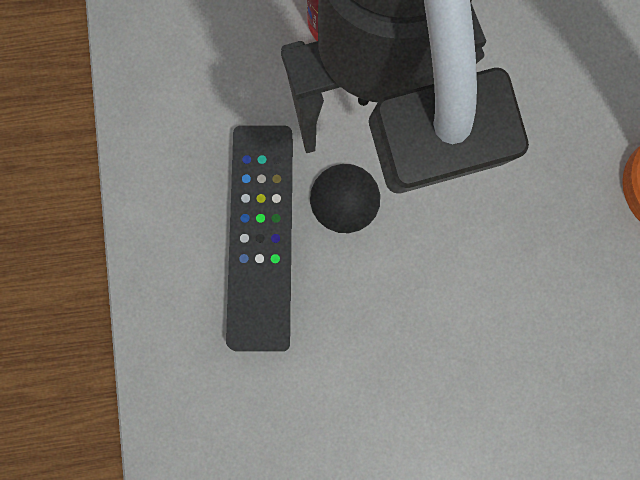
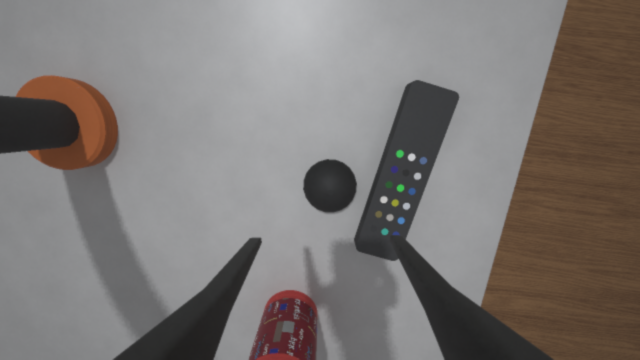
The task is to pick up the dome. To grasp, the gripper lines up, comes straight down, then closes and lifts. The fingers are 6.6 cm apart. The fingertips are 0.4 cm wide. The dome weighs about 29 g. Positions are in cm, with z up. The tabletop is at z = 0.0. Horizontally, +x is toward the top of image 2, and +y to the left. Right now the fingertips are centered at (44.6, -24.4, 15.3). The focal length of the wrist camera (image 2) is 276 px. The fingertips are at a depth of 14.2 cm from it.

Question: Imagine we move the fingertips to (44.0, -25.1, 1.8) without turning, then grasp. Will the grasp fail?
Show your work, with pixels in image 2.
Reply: Open fingertips: (298, 189) and (364, 188)
Their height above the table: 1.8 cm
Way in: clear.
The fingers overlap it by 1.1 cm from their tips.
They meet a corner or a slope.
That's too steep for friction to hold.
Answer: Yes

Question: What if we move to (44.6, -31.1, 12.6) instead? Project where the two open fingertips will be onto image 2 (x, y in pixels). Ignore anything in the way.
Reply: (380, 221) and (488, 220)

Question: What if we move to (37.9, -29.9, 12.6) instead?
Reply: (358, 319) and (458, 318)

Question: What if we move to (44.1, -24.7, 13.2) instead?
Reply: (273, 233) and (384, 231)

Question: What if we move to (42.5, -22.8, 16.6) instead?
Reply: (223, 291) and (359, 289)

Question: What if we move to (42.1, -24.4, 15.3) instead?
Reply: (263, 284) and (387, 282)

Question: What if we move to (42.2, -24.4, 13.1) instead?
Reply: (271, 262) and (379, 260)

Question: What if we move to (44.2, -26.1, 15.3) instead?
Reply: (294, 247) and (422, 245)

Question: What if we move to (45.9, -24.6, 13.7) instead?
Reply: (270, 206) and (386, 204)
